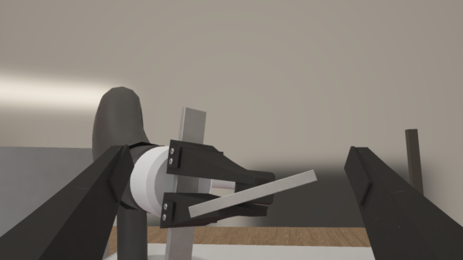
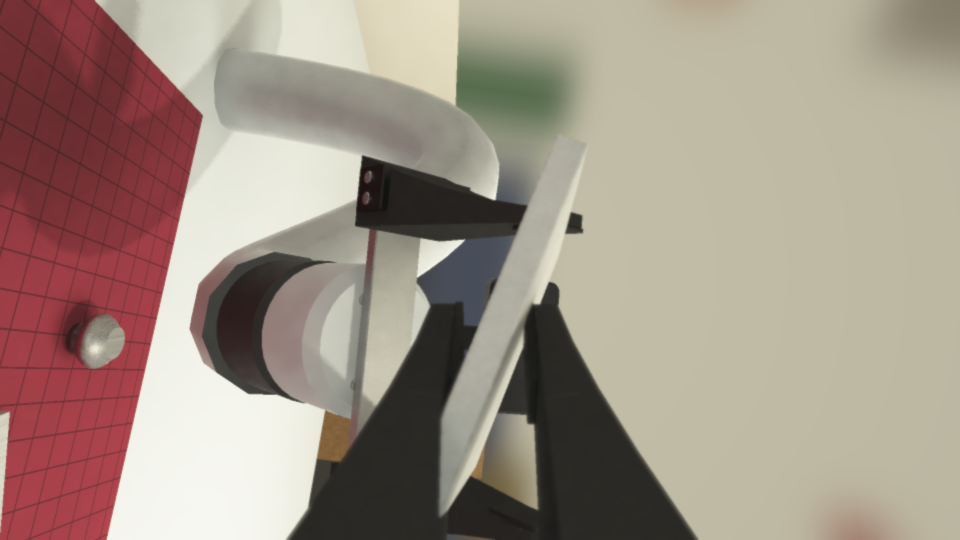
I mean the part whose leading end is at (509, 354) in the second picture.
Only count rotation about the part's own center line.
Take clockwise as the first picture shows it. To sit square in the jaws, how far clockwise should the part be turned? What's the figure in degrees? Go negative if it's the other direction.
22

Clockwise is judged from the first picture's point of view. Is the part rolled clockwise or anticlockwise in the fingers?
Anticlockwise

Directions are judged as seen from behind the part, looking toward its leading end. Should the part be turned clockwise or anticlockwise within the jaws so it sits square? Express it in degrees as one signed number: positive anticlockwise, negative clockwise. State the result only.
22

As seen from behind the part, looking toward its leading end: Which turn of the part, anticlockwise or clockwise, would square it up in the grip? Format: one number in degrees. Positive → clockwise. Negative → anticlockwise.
-22

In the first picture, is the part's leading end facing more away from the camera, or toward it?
Toward
